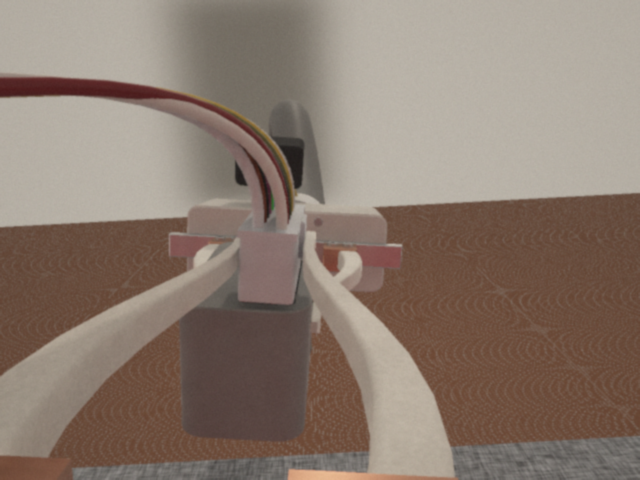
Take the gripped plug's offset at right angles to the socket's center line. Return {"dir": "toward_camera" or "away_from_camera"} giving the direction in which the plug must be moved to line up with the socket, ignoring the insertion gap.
{"dir": "away_from_camera"}
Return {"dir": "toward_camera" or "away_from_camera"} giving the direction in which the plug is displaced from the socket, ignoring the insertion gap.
{"dir": "toward_camera"}
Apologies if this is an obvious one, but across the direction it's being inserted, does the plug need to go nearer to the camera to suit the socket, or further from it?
further
